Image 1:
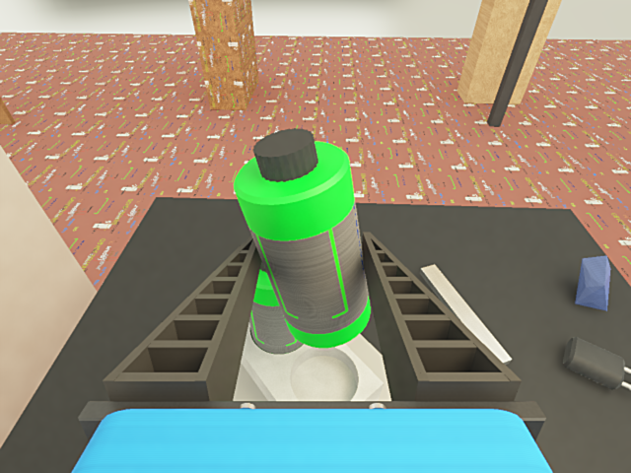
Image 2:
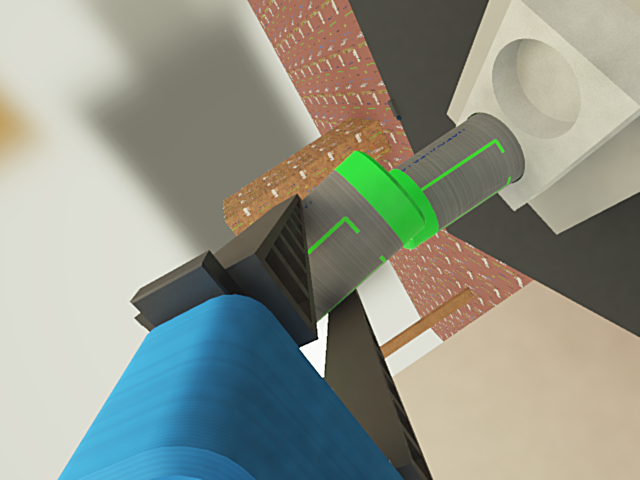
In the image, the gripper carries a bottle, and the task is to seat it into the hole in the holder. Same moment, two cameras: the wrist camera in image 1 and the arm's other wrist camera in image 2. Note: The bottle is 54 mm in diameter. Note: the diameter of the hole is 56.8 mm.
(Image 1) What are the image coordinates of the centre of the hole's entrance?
(324, 376)

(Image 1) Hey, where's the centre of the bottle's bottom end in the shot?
(328, 313)

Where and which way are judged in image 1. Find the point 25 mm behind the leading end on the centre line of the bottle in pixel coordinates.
(321, 287)

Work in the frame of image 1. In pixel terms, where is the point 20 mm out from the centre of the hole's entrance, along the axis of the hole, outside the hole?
(324, 364)

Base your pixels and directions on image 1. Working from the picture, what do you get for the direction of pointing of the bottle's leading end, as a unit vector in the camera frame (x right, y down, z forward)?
[0.19, 0.75, 0.63]

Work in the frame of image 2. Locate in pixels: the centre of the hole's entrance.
(531, 92)

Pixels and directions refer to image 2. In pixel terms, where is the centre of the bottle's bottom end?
(391, 187)

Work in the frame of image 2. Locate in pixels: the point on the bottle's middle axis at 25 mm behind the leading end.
(355, 219)

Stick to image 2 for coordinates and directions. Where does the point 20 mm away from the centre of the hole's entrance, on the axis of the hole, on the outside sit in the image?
(501, 112)

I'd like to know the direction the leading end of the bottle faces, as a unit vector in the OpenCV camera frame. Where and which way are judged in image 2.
[0.73, -0.67, -0.11]

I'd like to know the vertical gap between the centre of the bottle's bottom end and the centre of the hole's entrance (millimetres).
92

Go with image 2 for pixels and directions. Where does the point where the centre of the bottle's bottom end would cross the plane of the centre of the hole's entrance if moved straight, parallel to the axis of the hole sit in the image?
(535, 91)

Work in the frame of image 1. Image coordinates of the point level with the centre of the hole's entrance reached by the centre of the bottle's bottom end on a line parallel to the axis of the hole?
(324, 379)

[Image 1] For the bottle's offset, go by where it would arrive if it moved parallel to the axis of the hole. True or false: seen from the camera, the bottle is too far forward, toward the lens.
True

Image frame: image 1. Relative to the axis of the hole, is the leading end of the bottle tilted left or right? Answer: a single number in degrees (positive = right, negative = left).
11

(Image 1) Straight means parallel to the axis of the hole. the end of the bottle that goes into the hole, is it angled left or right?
right

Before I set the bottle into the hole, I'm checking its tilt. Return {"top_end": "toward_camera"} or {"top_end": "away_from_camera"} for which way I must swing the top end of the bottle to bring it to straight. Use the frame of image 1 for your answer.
{"top_end": "toward_camera"}

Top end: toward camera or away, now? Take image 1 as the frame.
away
